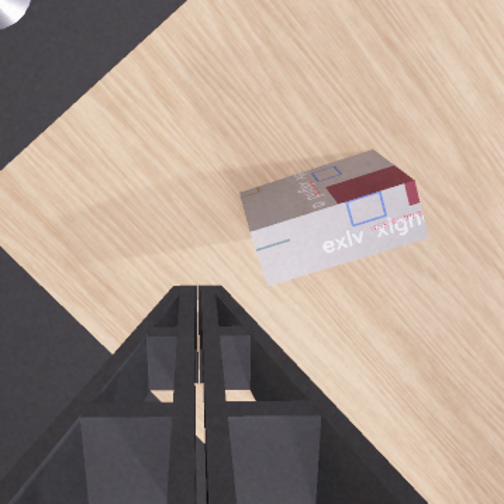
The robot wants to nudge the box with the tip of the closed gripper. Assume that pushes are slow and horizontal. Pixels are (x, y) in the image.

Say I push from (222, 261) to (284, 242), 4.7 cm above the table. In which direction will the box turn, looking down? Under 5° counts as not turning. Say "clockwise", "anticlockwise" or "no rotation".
no rotation

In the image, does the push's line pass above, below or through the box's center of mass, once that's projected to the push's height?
Through it

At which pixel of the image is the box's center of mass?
(324, 212)
